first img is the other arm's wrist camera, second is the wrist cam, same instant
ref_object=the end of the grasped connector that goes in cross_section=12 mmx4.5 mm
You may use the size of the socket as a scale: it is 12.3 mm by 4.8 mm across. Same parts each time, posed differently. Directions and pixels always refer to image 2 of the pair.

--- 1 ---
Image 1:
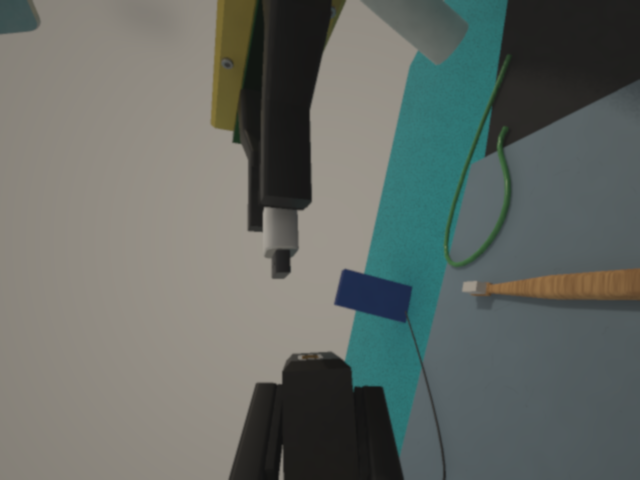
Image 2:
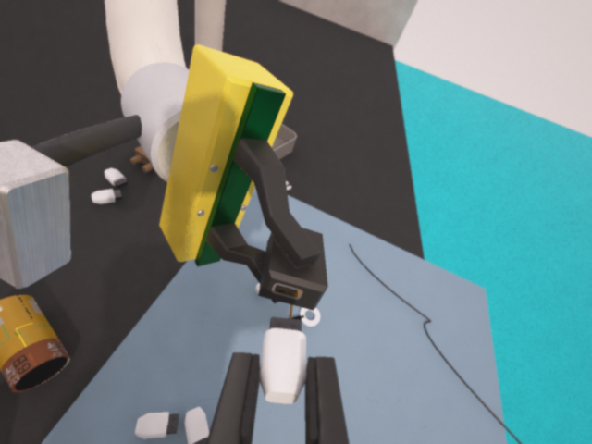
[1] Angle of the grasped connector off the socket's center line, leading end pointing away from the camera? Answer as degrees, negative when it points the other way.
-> 0

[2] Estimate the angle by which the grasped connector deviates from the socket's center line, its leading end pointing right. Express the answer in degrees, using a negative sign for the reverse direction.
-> 0

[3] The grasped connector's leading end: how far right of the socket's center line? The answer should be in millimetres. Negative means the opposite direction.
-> 0

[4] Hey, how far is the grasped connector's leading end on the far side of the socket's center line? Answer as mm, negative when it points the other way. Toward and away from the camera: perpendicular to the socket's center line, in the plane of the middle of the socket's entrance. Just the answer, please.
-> -8

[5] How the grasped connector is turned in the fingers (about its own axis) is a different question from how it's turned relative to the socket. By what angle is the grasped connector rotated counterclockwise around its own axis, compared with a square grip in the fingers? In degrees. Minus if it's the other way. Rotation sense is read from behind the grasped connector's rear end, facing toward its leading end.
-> -5
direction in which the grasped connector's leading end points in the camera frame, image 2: [0.02, -0.53, 0.84]
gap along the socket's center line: 24 mm

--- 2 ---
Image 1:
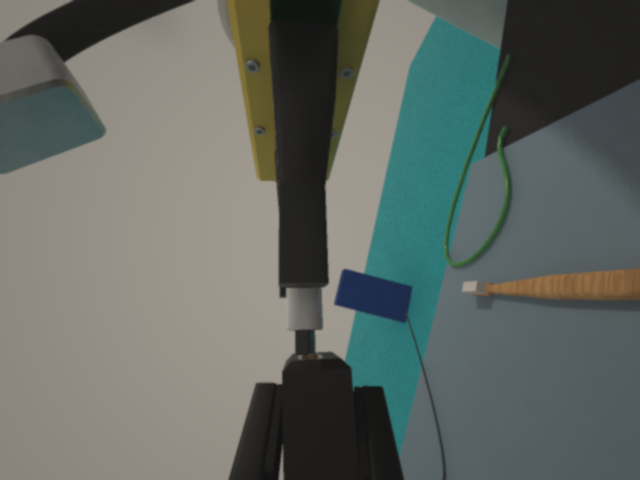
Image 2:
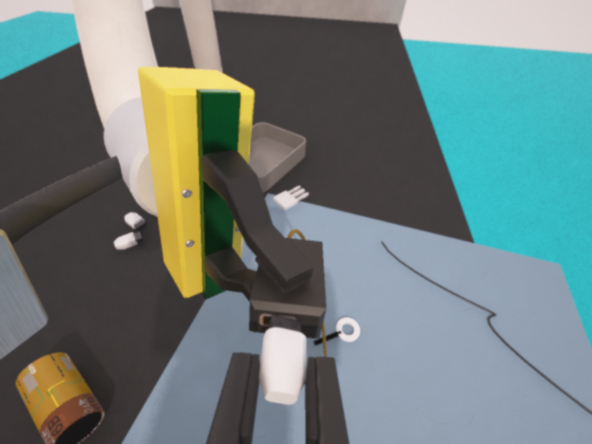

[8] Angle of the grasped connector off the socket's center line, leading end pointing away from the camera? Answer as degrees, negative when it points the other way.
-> -1

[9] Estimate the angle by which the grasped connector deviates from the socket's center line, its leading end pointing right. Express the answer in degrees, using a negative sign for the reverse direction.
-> -2

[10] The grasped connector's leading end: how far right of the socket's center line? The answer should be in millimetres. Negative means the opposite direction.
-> 3

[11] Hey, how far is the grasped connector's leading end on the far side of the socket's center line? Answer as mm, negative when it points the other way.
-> -1

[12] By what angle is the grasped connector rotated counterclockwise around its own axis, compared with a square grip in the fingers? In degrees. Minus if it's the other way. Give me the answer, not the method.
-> -14
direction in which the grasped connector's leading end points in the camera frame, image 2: [0.02, -0.53, 0.84]
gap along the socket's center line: 1 mm
